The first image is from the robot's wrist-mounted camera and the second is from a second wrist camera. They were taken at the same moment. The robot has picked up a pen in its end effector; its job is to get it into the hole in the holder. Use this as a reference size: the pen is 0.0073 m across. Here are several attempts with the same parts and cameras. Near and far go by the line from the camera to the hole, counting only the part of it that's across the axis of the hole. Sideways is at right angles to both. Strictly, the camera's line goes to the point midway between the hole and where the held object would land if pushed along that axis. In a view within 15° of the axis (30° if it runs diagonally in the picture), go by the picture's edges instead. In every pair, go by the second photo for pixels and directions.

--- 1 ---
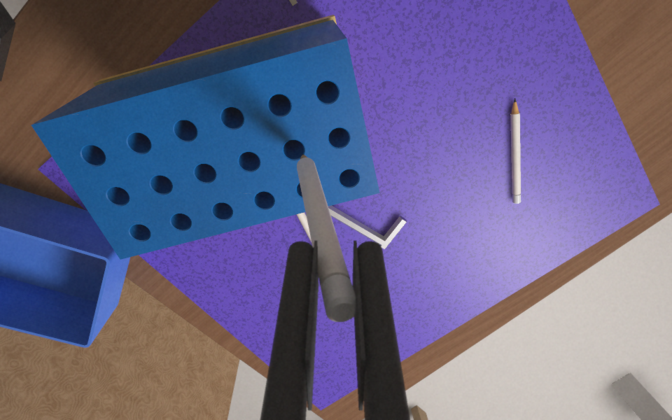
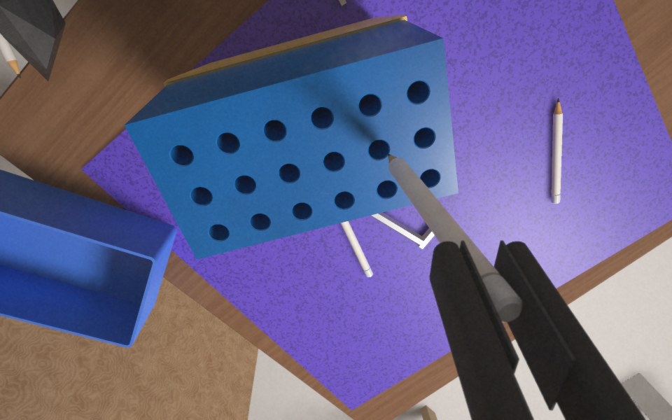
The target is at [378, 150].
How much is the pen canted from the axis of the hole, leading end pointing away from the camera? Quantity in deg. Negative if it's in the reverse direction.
0
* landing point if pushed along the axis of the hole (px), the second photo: [387, 152]
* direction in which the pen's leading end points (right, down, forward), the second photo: [-0.16, -0.47, 0.87]

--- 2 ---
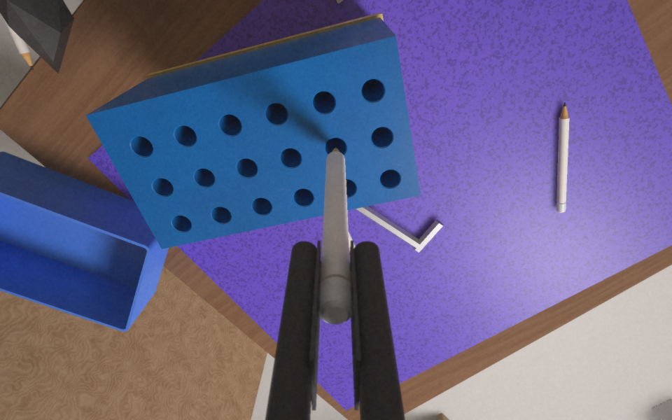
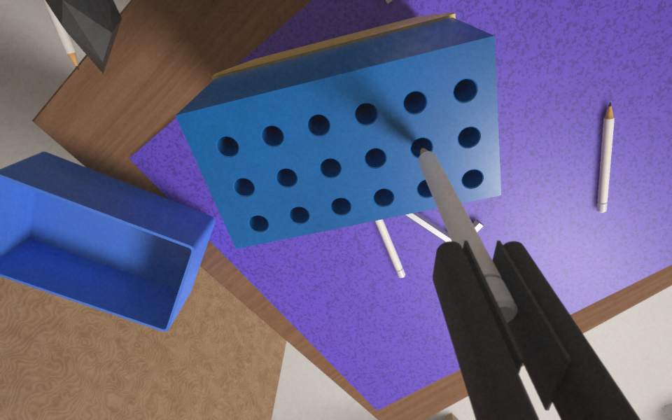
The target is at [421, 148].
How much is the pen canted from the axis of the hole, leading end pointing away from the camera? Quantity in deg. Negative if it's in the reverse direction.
0
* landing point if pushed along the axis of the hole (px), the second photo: [421, 147]
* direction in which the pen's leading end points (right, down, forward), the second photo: [0.00, -0.51, 0.86]

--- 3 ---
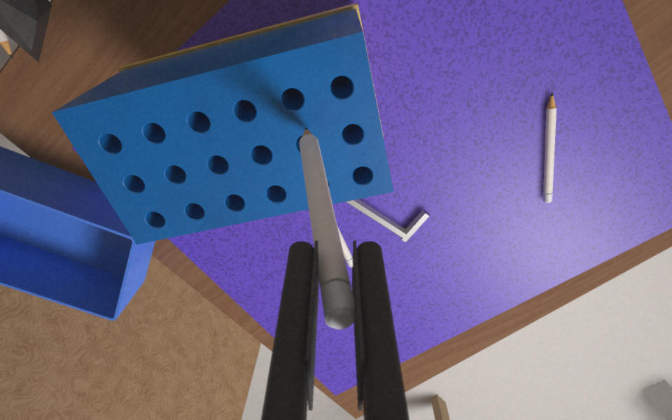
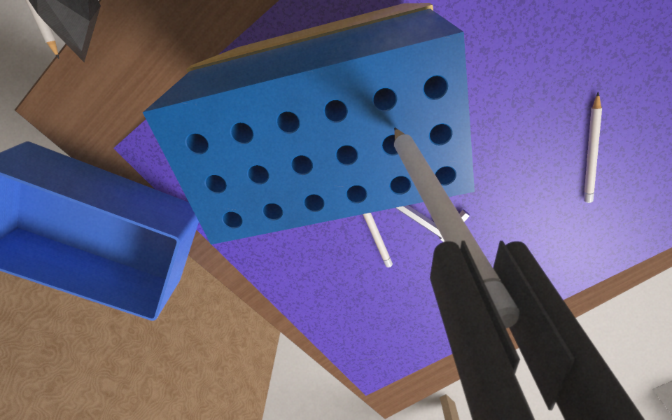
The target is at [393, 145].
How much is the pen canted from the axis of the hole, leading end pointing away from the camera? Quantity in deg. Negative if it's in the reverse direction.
-6
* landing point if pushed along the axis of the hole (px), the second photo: [395, 128]
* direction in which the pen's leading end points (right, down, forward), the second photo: [-0.14, -0.60, 0.79]

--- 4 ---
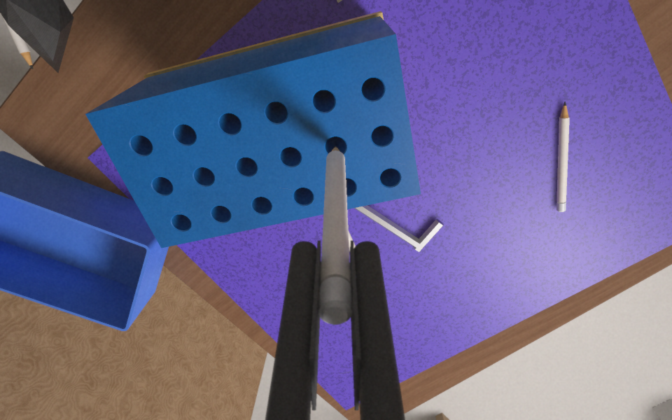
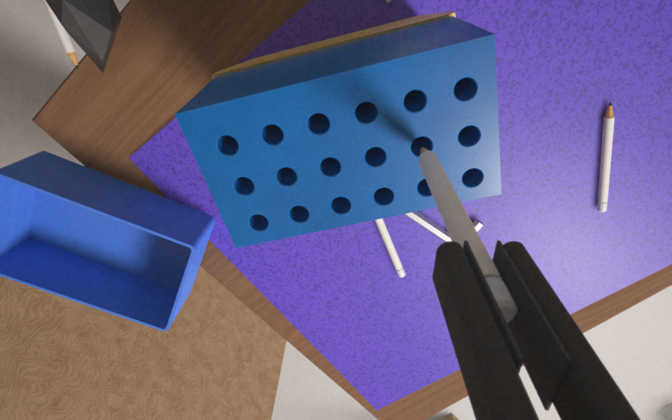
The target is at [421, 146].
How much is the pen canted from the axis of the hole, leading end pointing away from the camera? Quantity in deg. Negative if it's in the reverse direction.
0
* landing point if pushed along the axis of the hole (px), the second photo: [421, 146]
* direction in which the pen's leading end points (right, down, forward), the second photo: [0.00, -0.51, 0.86]

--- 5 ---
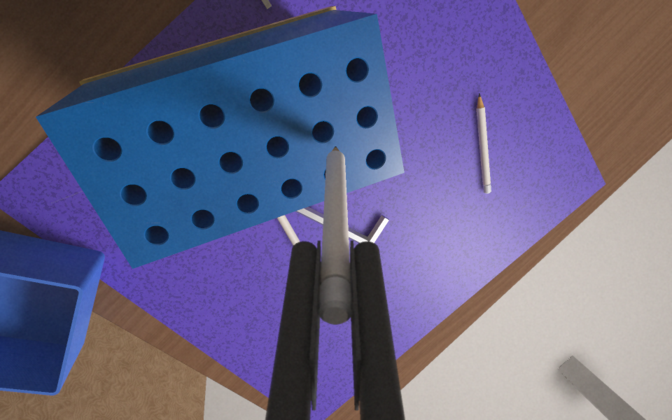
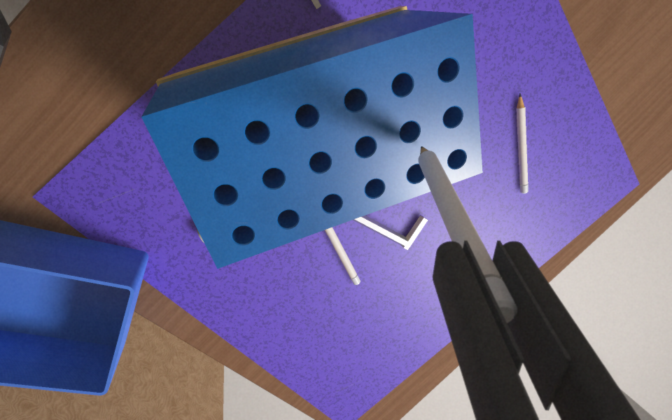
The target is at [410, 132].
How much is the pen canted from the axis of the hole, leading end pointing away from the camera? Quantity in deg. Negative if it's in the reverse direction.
11
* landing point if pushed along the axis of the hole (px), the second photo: [419, 145]
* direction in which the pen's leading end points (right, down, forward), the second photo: [0.00, -0.51, 0.86]

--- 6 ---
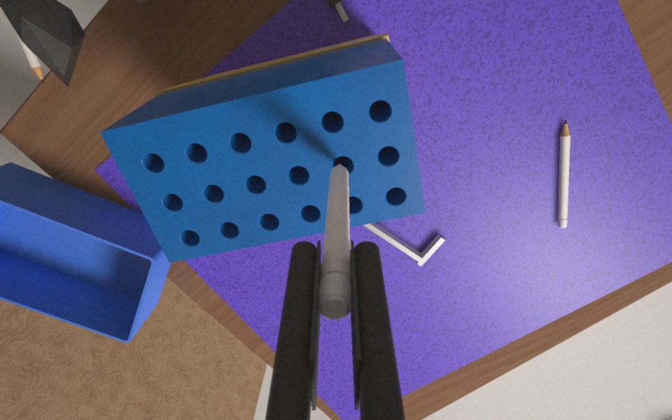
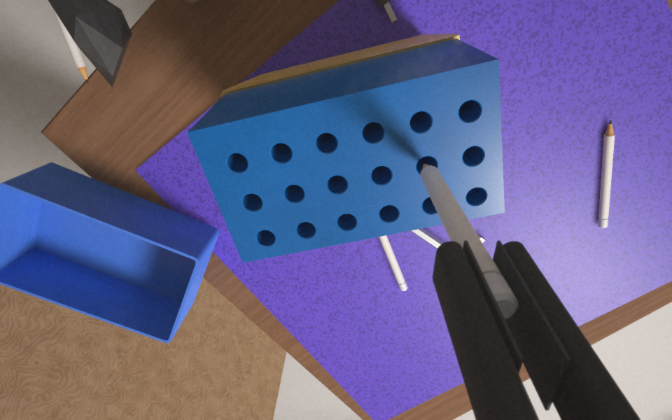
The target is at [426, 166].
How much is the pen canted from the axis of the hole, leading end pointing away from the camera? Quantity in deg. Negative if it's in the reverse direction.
4
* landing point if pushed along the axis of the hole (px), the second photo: [423, 163]
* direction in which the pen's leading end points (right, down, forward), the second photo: [0.02, -0.43, 0.90]
